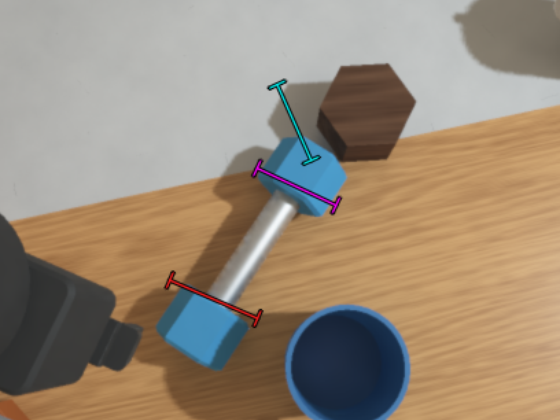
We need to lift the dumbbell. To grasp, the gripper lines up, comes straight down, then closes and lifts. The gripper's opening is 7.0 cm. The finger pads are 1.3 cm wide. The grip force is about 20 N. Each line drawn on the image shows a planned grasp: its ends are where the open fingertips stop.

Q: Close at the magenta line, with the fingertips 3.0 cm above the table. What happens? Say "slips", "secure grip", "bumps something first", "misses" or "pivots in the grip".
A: slips
